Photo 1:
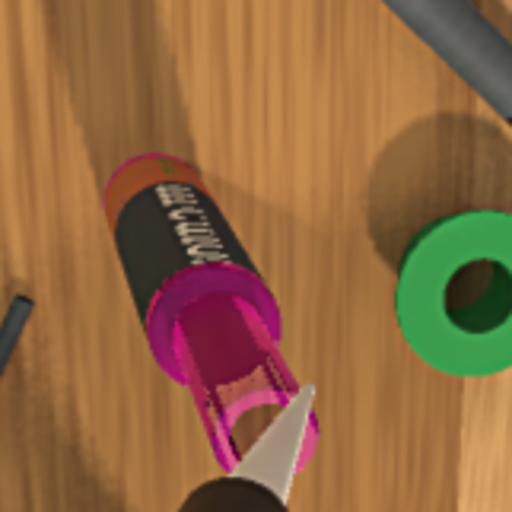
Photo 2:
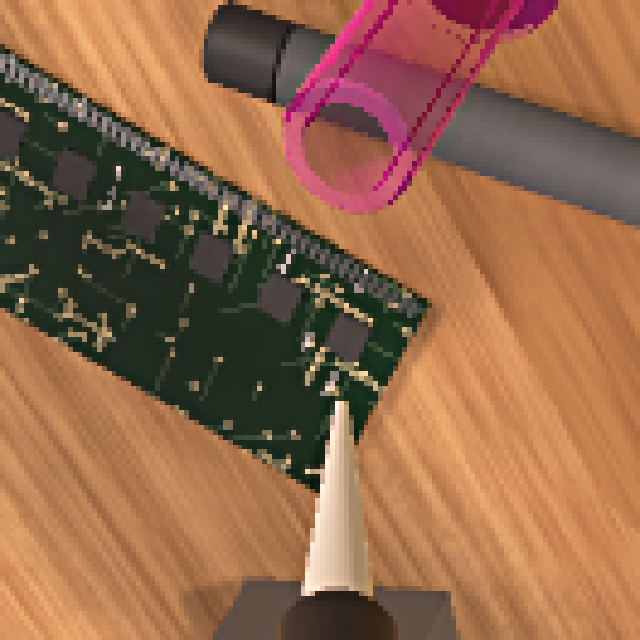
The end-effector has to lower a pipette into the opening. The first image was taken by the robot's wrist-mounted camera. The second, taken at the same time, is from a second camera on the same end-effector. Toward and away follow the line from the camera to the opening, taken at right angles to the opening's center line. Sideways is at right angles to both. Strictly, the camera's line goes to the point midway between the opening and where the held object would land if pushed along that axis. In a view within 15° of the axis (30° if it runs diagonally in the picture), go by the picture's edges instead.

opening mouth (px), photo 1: [266, 437]
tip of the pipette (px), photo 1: [308, 388]
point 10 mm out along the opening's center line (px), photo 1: [280, 467]
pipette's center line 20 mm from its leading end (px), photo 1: [278, 447]
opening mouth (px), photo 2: [346, 149]
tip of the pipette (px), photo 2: [341, 407]
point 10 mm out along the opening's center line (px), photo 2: [313, 199]
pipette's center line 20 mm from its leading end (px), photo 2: [339, 509]
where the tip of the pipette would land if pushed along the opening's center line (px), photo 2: [415, 282]
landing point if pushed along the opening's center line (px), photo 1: [272, 325]

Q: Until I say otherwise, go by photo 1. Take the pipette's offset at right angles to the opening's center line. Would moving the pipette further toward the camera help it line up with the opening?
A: No

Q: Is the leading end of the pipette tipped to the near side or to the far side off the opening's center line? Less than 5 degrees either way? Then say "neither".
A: far side

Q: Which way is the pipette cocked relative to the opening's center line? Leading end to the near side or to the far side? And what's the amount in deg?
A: 12 degrees to the far side

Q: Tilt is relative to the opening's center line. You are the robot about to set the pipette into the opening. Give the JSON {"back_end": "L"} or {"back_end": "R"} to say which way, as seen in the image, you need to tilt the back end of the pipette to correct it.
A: {"back_end": "R"}
